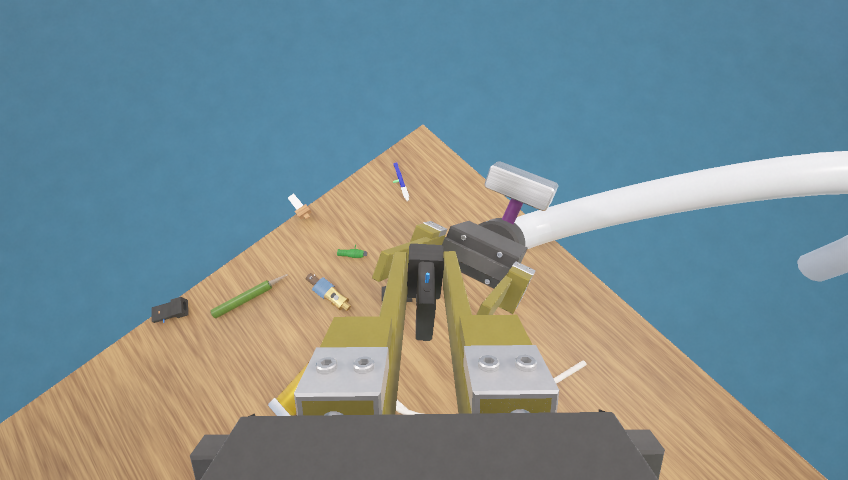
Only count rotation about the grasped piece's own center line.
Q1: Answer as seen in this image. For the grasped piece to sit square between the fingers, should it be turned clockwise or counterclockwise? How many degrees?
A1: counterclockwise, 5°
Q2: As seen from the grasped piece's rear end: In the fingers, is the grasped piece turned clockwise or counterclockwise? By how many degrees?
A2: clockwise, 5°
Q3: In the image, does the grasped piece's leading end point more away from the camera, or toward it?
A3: away
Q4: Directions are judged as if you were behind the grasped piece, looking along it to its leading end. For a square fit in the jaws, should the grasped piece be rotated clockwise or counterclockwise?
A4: counterclockwise
